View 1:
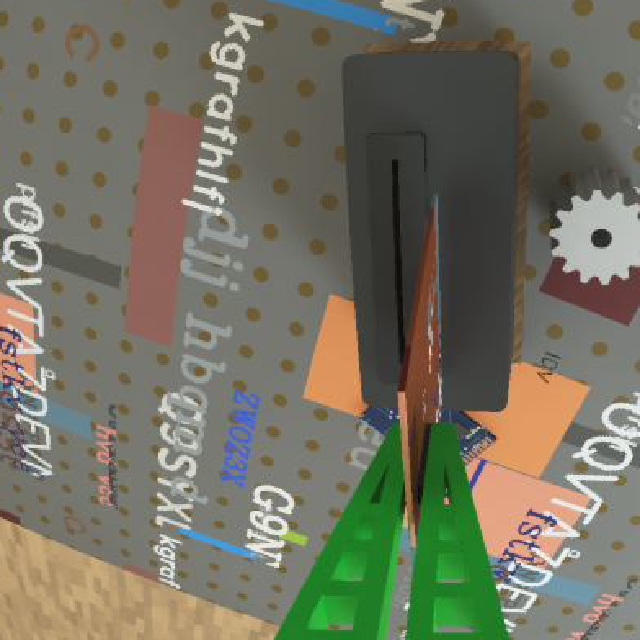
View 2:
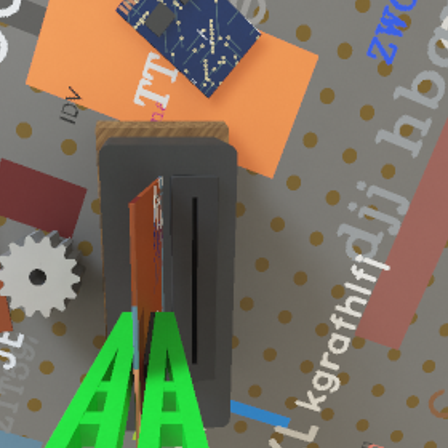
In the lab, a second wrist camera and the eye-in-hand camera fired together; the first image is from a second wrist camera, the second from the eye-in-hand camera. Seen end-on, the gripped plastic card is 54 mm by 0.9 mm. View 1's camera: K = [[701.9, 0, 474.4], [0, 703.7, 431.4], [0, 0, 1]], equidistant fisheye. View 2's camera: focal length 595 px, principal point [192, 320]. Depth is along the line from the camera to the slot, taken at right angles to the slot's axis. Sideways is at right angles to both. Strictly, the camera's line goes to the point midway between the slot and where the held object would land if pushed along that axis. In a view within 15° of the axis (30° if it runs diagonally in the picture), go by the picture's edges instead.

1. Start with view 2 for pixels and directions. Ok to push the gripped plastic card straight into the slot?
No. Tilt the gripped plastic card's back end 4° right and 6° away from the camera, pivoting on its leading end. Shift the gripped plastic card 8.6 mm right and 8.9 mm away from the camera. Then slide it straight in.
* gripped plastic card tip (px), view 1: [438, 297]
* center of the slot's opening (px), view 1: [398, 266]
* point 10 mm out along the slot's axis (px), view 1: [390, 279]
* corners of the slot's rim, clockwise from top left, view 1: [391, 163], [398, 163], [405, 361], [399, 361]
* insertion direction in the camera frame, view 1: [0.09, -0.52, 0.85]
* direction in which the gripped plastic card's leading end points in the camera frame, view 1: [0.00, -0.59, 0.81]
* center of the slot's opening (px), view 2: [194, 285]
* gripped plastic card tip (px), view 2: [161, 268]
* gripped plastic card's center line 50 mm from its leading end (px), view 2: [150, 311]
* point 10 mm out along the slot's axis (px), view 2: [197, 295]
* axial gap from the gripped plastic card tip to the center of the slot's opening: 3.4 mm
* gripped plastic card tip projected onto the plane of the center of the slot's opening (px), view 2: [161, 265]
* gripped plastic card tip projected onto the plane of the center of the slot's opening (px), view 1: [439, 293]
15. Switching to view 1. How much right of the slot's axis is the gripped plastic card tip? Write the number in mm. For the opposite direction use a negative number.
12.3
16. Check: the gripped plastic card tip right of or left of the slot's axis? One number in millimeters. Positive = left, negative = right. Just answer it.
-12.3
